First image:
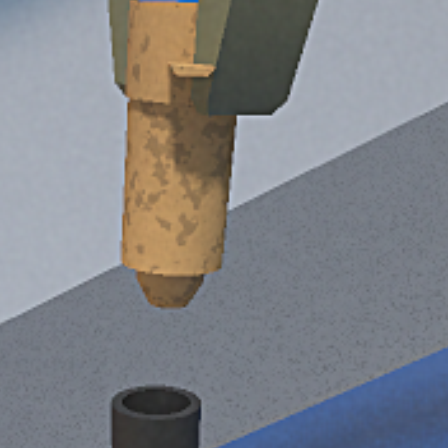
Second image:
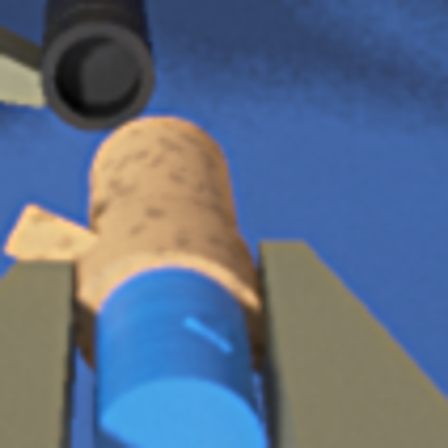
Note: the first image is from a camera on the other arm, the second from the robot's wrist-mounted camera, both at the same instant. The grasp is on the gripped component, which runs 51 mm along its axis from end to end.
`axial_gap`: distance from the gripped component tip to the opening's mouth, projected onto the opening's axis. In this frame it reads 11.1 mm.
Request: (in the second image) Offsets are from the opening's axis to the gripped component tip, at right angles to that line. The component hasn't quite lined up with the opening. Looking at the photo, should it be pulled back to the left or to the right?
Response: It should be pulled back to the left.

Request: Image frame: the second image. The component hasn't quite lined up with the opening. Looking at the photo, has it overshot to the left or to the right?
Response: It has overshot to the right.

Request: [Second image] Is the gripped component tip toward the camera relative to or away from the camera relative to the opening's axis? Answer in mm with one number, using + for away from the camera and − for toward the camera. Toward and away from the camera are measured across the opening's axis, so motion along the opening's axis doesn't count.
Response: 5.3

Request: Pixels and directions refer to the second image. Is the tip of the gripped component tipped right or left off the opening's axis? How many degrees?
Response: Right, 1 degree

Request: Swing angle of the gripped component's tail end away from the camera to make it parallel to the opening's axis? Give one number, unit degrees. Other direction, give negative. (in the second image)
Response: -2

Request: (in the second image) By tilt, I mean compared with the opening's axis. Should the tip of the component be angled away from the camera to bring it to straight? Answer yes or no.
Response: yes

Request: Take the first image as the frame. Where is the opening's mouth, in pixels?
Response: (156, 401)

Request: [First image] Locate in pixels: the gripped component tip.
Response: (168, 303)

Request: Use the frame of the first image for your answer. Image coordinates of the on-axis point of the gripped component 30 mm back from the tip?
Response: (186, 49)

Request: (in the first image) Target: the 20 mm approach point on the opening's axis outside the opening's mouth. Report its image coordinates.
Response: (159, 247)

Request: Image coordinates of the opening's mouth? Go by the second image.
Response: (97, 78)

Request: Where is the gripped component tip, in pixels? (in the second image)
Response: (158, 158)

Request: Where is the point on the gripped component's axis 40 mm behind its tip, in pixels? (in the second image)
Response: (172, 366)

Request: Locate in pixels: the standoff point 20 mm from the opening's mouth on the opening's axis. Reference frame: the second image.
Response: (100, 145)

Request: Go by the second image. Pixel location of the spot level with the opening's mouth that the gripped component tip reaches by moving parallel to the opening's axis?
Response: (153, 121)

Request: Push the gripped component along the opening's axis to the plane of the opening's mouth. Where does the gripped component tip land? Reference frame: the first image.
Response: (166, 381)

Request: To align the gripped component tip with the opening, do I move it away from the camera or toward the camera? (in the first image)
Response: Toward

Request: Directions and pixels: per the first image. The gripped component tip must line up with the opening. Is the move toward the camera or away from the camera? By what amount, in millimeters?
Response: Toward, 7.5 mm
